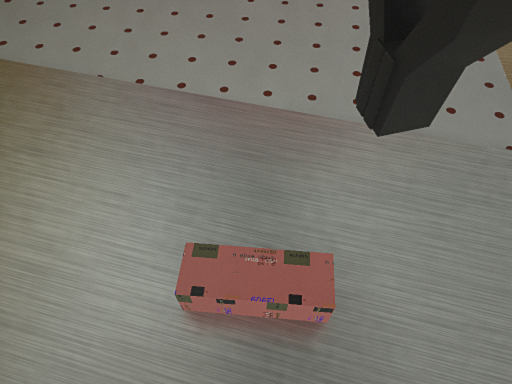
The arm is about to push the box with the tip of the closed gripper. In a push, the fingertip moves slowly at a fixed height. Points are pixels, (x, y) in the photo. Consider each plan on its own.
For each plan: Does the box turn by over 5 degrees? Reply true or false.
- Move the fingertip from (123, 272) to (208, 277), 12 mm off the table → false
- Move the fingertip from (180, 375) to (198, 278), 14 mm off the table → true
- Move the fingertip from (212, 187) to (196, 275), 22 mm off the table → true
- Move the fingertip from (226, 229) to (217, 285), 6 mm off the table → true
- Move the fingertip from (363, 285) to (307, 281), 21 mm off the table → false
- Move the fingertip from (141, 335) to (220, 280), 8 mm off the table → true
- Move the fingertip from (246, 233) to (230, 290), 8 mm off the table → true
